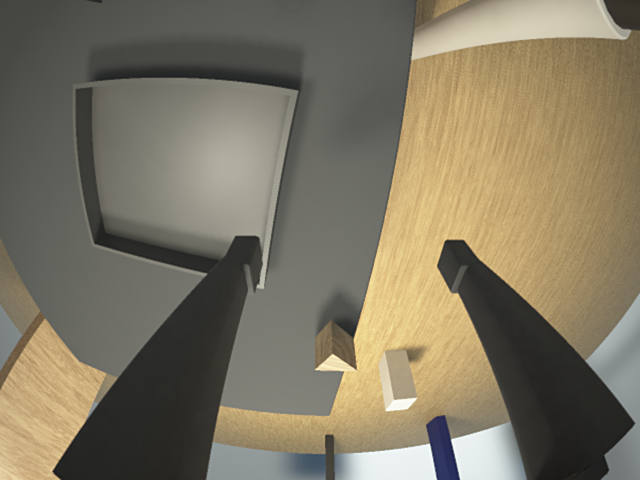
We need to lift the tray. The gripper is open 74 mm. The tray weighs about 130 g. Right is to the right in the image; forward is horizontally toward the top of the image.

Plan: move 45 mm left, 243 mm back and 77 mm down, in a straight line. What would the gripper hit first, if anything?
The triangular block
